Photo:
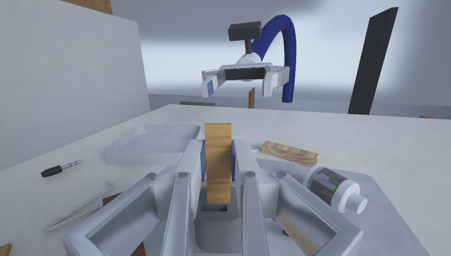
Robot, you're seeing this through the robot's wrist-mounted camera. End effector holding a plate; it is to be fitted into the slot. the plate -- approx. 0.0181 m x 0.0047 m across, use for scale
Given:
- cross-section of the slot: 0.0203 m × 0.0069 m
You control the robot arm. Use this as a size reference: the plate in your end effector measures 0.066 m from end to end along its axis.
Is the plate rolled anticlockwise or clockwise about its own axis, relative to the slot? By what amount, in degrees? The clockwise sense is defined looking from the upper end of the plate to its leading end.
Anticlockwise, 1.9 degrees
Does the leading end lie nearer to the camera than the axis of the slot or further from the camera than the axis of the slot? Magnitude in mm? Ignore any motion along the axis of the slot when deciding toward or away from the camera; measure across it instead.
Further, 2.2 mm
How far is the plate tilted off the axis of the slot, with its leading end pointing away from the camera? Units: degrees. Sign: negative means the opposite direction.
0.2
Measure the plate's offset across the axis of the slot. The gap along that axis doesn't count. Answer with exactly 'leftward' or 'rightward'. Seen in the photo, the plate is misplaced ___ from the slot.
rightward
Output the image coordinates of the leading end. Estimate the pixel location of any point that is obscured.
x=218, y=201
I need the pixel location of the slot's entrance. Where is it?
x=213, y=207
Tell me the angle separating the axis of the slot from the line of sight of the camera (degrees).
46.3 degrees
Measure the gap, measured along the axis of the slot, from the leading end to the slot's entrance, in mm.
3.8 mm
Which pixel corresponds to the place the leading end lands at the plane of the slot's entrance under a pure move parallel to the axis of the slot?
x=219, y=205
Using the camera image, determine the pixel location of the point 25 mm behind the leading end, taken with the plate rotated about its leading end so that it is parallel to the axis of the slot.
x=218, y=174
